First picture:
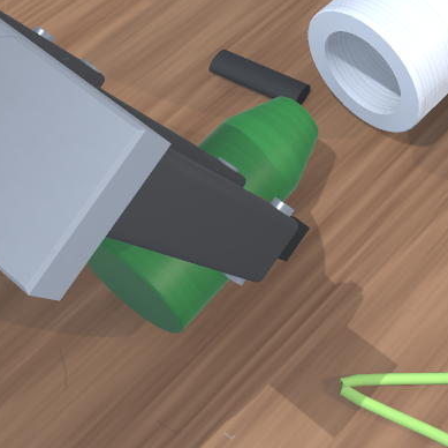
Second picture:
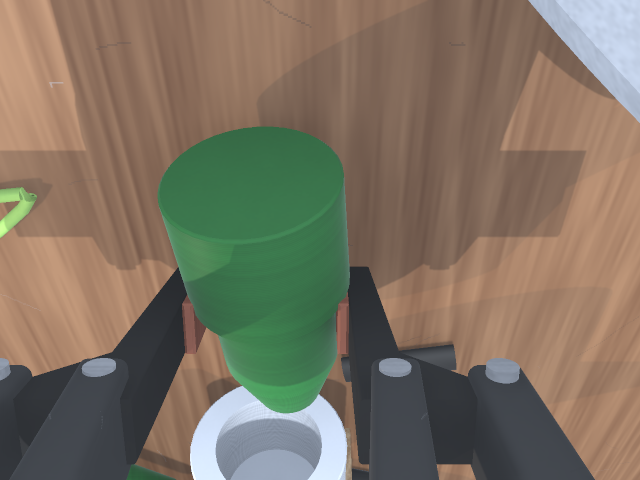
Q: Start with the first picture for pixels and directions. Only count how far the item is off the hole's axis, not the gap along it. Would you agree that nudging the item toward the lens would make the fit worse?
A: No
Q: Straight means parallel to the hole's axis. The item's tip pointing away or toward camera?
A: away
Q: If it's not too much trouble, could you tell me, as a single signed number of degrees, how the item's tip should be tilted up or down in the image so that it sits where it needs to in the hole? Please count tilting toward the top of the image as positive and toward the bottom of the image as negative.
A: -4°
